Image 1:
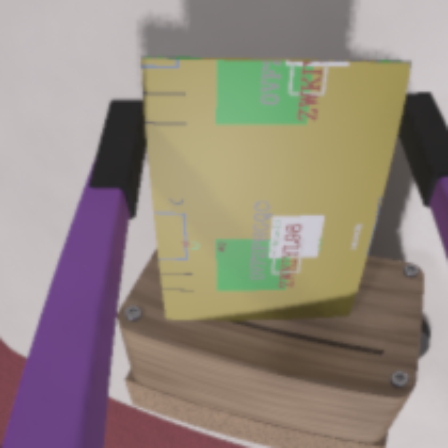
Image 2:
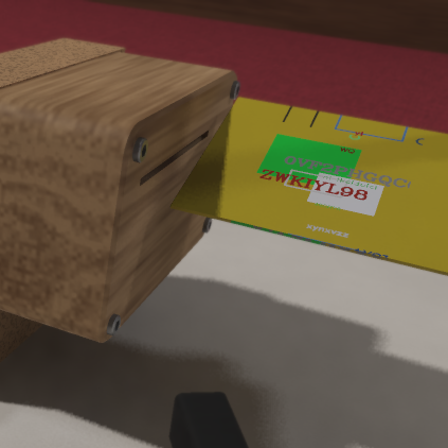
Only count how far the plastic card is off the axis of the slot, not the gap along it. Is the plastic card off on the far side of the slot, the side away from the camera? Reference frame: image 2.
Yes

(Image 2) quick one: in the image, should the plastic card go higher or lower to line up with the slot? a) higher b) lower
b
